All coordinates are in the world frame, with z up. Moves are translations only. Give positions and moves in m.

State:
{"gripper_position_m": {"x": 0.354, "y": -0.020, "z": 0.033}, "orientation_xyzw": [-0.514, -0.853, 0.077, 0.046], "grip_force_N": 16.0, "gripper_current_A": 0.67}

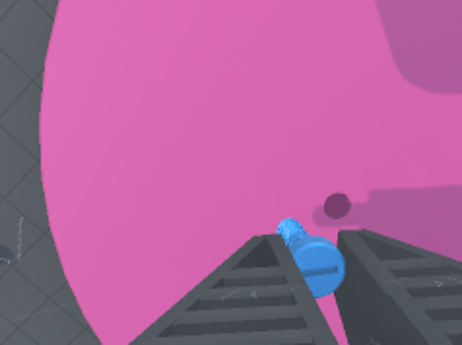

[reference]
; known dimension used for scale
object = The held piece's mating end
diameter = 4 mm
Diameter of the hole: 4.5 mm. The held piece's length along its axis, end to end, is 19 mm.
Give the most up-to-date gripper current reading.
0.67 A
